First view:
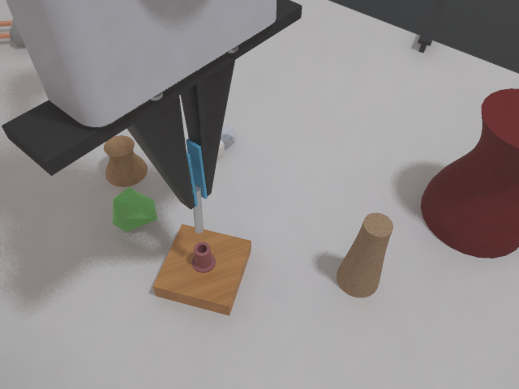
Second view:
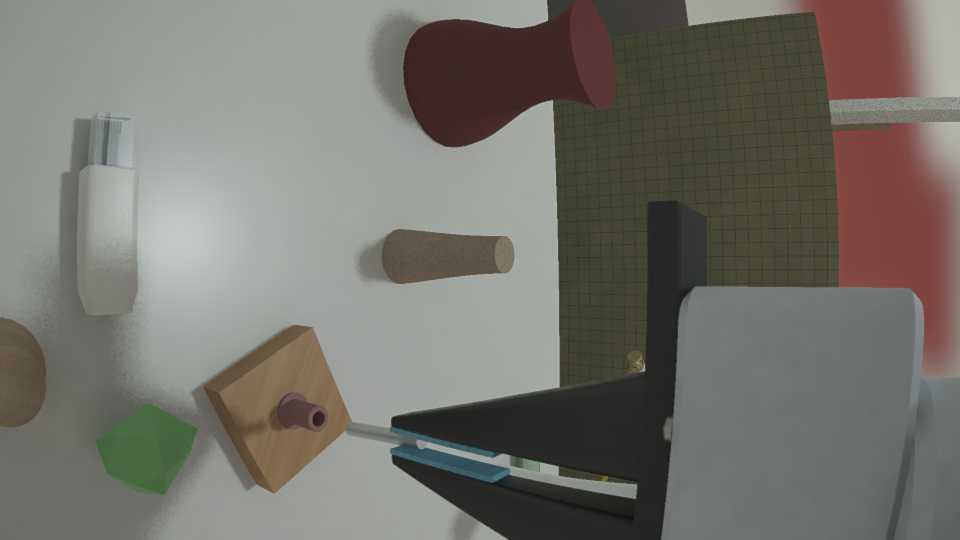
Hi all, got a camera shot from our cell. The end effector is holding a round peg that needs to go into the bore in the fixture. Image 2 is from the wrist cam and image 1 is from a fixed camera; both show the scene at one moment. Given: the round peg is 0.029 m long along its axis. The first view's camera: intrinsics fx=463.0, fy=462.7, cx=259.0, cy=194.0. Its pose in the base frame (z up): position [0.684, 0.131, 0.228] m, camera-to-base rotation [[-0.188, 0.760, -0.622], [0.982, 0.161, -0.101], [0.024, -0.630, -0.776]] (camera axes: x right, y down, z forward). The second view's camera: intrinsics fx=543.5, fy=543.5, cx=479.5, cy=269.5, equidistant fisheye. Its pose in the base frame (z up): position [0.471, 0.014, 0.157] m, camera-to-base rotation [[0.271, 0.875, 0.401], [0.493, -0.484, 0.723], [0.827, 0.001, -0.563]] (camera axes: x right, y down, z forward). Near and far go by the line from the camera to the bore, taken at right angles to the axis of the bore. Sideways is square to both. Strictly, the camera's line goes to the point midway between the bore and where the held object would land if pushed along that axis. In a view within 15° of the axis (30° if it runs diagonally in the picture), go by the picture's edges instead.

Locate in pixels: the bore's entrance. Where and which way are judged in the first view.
[202, 248]
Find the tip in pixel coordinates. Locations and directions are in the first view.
[199, 229]
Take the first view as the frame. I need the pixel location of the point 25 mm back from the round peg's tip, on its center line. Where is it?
[196, 194]
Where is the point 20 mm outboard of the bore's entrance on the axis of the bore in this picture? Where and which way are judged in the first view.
[199, 226]
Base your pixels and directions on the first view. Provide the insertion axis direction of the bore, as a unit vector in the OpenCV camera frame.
[-0.02, 0.63, 0.78]
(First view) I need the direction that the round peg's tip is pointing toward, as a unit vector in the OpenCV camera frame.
[-0.05, 0.70, 0.71]
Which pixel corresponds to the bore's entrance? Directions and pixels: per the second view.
[318, 419]
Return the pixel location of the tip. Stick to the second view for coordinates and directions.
[351, 428]
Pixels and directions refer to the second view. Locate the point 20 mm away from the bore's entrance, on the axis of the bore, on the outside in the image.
[362, 431]
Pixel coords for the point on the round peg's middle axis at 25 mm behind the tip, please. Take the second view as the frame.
[412, 439]
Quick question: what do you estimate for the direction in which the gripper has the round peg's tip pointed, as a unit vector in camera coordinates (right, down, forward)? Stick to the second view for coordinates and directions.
[-0.80, 0.09, 0.60]
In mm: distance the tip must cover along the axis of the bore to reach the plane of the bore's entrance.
16 mm
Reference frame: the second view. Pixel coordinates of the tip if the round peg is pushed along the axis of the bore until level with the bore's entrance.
[317, 418]
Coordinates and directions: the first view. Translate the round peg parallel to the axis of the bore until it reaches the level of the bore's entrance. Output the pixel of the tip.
[201, 247]
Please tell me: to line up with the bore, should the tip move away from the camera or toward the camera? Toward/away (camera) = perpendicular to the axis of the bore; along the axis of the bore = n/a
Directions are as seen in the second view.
away
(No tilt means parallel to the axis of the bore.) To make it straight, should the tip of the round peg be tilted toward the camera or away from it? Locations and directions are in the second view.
The tip should be tilted 4° toward the camera.
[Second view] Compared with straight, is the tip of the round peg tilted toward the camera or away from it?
The tip is tilted 4° away from the camera.
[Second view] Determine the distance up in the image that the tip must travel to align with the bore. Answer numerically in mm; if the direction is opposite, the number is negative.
0
